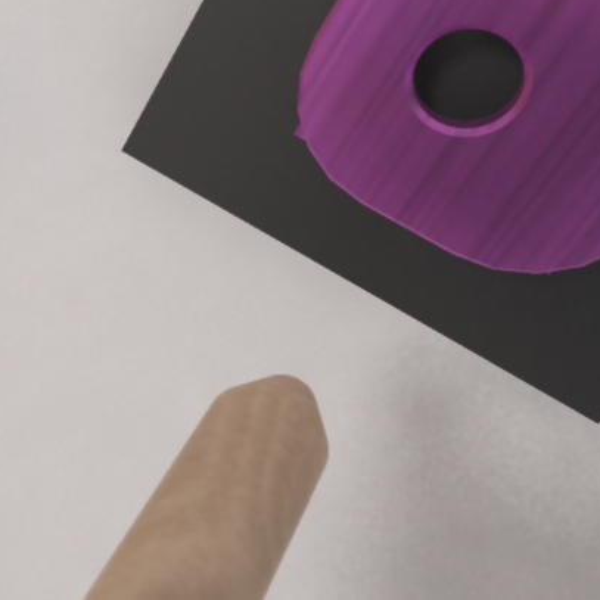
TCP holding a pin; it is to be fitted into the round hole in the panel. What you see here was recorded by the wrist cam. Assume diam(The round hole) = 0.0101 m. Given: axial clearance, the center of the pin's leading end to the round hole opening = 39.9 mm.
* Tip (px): (287, 400)
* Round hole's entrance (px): (467, 80)
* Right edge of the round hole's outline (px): (524, 86)
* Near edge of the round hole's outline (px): (476, 30)
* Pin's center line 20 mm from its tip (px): (196, 561)
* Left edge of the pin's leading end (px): (258, 391)
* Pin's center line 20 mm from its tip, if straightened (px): (243, 551)
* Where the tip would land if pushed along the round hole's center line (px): (336, 227)

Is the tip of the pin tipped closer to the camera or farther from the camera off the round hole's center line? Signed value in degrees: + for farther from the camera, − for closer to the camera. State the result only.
-5

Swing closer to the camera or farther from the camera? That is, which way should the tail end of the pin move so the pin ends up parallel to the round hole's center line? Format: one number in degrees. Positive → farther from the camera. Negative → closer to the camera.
-5

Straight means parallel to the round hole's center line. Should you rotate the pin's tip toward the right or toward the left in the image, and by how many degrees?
Toward the left, 8°

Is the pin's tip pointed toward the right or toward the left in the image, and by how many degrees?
Toward the right, 8°

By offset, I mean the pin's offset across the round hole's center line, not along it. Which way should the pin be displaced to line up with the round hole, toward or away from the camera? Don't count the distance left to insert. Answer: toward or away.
toward

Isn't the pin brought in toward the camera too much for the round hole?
No
